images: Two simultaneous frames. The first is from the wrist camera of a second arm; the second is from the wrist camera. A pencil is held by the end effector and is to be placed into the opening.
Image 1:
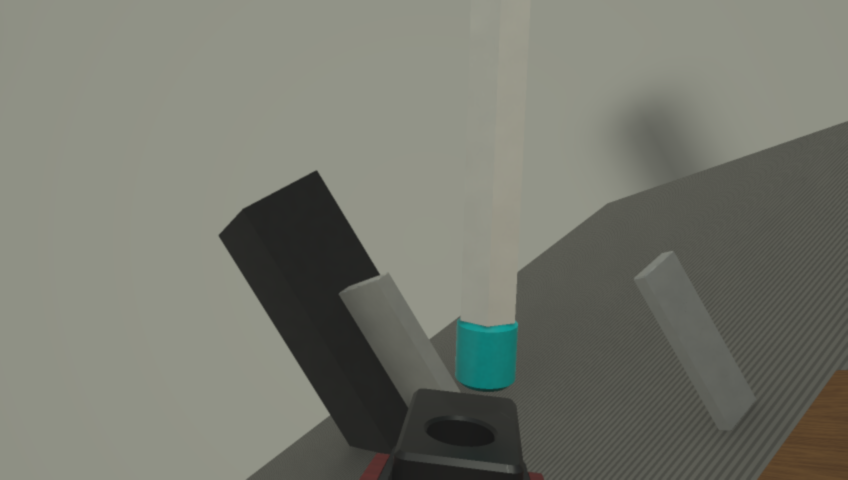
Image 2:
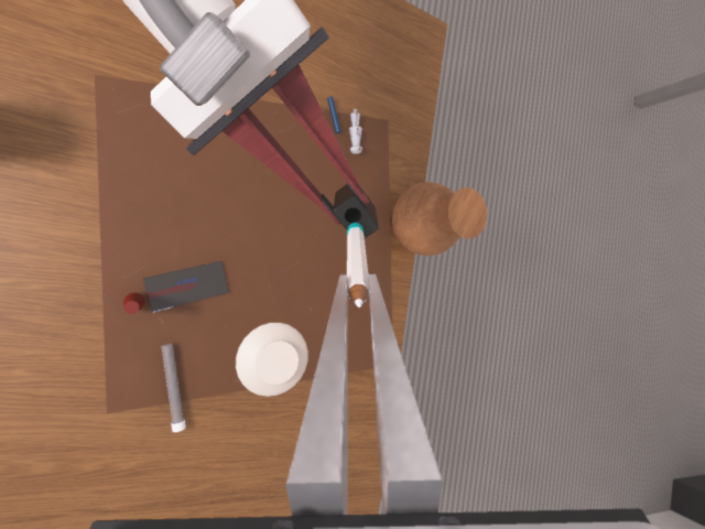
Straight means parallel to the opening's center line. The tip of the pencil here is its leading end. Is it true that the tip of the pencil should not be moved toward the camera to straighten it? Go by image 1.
No

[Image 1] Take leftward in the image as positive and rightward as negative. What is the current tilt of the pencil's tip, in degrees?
-3°

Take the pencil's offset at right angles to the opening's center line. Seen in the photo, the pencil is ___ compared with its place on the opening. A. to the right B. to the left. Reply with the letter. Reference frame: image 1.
A

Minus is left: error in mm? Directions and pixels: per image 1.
3 mm

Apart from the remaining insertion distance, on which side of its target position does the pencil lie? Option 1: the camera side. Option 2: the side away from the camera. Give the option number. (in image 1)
2

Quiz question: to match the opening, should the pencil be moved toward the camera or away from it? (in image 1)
Toward it
